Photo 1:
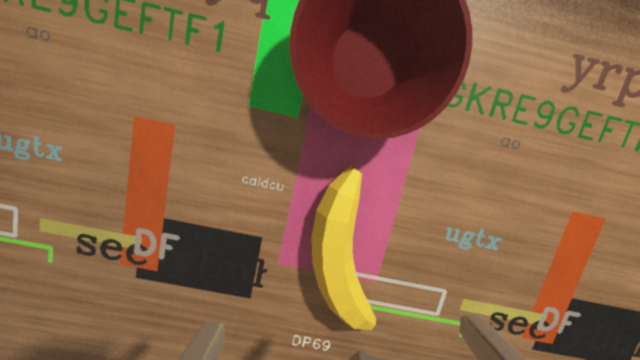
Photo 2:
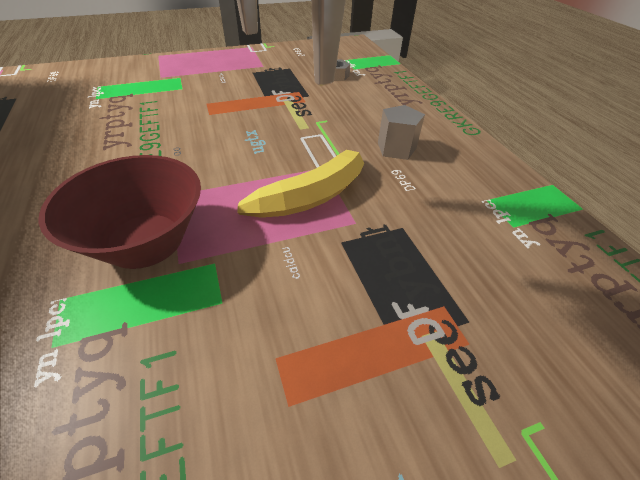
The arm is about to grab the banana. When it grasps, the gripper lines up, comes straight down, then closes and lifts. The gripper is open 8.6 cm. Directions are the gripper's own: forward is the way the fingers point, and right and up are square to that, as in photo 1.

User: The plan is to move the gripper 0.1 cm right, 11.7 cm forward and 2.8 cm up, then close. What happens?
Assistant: It slips out of the fingers as they lift.
